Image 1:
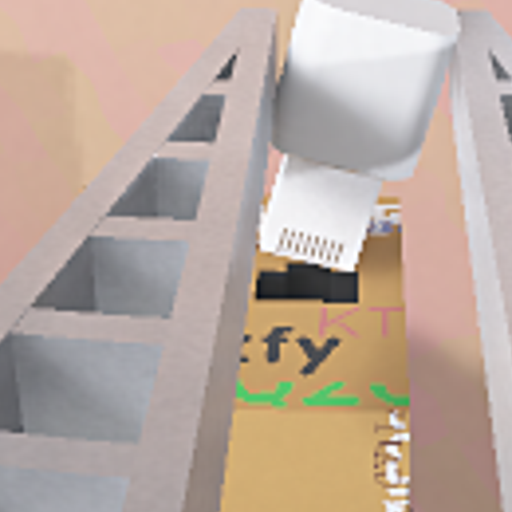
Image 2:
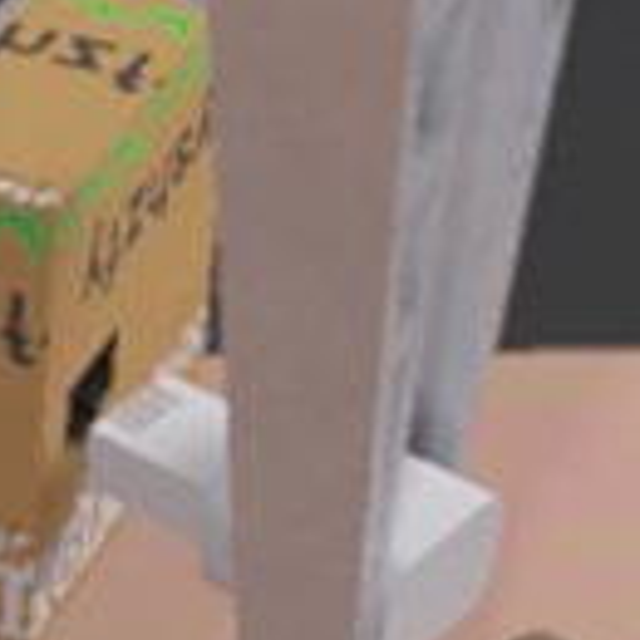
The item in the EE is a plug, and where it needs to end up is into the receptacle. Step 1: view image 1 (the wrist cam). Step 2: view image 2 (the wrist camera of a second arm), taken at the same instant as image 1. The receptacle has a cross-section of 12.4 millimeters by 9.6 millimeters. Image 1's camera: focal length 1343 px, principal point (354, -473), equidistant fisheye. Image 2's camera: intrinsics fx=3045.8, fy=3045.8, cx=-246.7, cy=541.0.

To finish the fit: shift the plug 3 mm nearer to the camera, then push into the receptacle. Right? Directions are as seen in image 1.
No. Tilt the plug's tail end 15 degrees to the left, pivoting on its tip. Then make that move, and guide it straight in.

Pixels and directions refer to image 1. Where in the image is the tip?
(306, 248)

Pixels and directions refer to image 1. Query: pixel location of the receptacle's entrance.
(306, 286)

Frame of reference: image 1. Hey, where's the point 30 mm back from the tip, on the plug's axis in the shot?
(373, 39)

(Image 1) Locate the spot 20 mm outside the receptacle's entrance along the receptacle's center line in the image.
(305, 145)

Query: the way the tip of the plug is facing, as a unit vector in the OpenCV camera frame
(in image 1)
[-0.27, 0.96, 0.00]

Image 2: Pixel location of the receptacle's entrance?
(91, 389)

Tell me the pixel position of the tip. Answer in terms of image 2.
(124, 428)

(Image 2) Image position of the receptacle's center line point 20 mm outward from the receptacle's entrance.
(295, 447)

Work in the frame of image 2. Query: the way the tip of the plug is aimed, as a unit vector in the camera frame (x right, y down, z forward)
[-0.73, -0.42, 0.54]

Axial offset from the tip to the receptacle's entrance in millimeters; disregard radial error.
4 mm

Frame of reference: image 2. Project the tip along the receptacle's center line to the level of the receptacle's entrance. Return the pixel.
(89, 418)

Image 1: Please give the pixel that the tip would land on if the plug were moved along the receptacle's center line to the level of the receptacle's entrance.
(306, 272)

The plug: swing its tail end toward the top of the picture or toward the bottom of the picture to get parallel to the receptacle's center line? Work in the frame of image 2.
up

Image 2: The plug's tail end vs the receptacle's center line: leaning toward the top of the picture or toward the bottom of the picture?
down
